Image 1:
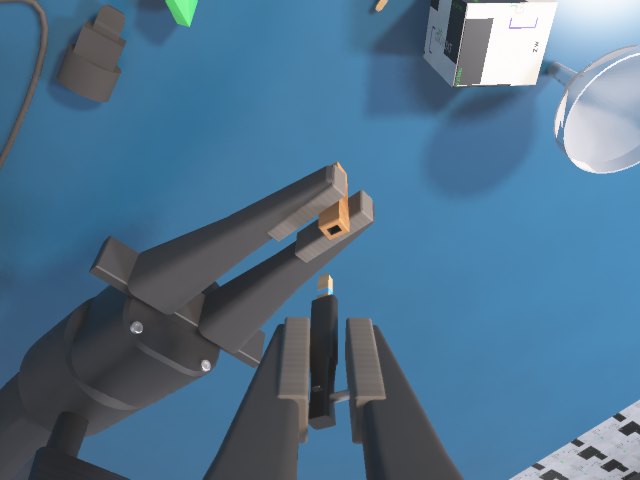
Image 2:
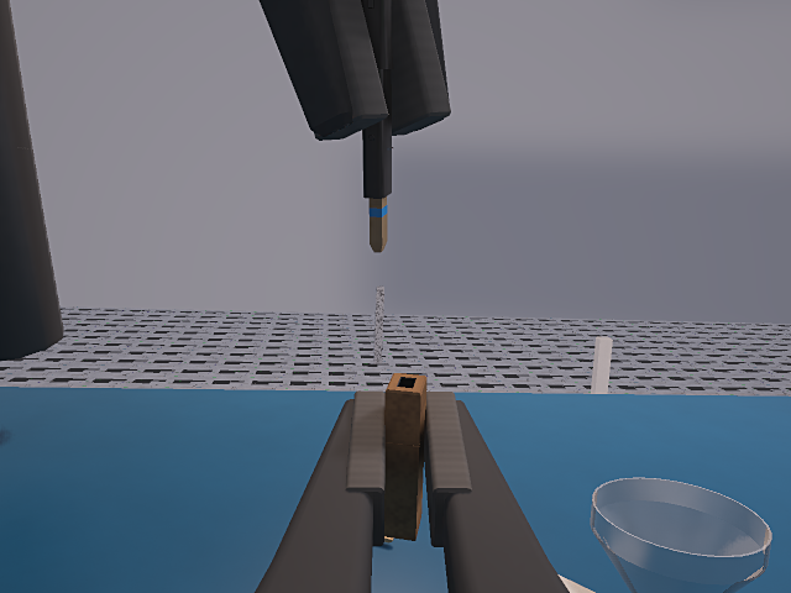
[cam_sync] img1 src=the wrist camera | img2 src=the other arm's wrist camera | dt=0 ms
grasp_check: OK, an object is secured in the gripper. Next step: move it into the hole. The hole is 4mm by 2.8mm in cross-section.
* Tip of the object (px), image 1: [325, 275]
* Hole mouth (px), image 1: [334, 230]
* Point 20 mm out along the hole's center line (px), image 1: [334, 273]
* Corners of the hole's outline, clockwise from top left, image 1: [326, 229], [337, 225], [341, 230], [331, 235]
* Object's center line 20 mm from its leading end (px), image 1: [323, 329]
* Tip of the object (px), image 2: [378, 251]
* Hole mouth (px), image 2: [406, 382]
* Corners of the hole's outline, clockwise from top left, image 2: [401, 377], [415, 378], [412, 387], [397, 386]
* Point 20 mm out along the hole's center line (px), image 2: [409, 282]
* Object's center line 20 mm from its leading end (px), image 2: [377, 136]
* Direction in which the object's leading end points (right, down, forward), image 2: [0.01, 0.94, 0.33]
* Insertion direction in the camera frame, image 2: [-0.02, 0.94, 0.33]
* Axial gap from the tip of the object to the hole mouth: 25.5 mm
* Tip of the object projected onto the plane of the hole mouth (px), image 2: [377, 379]
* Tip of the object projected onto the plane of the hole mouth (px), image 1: [325, 218]
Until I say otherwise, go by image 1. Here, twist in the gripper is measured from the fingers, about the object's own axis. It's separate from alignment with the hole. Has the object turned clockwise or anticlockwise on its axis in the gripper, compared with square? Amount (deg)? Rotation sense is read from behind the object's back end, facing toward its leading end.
29° anticlockwise
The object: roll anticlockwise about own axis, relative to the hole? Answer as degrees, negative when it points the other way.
-3
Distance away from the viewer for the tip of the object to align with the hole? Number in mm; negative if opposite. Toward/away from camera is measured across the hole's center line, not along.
5.0
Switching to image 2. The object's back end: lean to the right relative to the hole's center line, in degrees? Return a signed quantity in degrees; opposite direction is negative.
-1
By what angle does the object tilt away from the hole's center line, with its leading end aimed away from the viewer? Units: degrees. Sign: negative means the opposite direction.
0
